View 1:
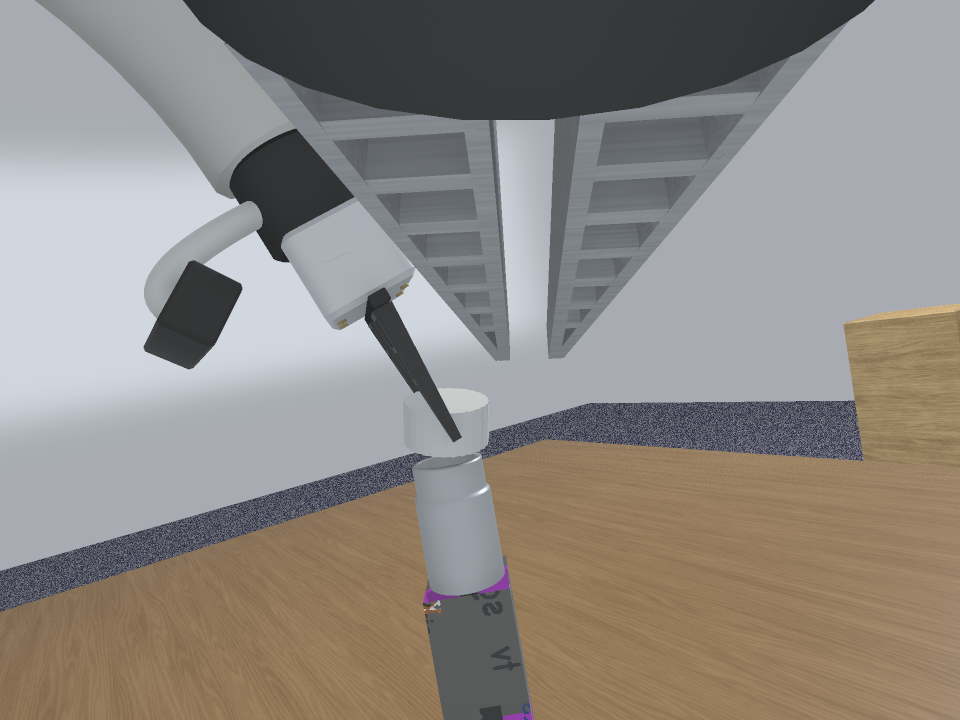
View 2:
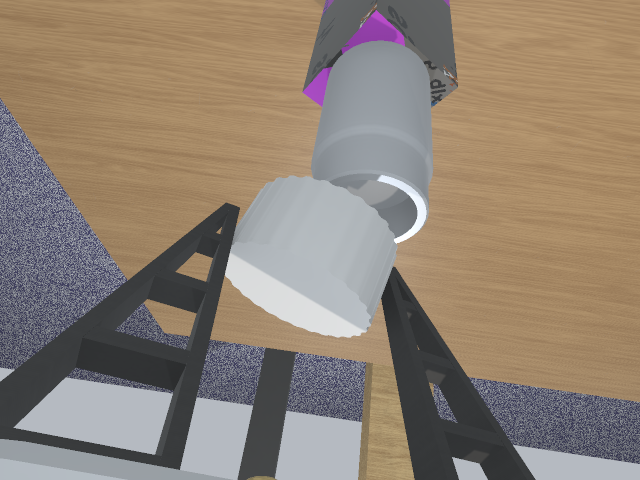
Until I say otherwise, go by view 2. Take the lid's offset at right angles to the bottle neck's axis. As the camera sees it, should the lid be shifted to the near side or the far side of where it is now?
the far side

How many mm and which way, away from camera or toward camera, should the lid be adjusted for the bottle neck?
6 mm away from the camera.

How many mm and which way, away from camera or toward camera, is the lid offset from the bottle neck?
6 mm toward the camera.

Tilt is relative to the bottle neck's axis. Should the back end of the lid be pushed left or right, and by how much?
Right, 15°

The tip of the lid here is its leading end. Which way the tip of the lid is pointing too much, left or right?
It points too much to the right.

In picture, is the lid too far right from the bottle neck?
No
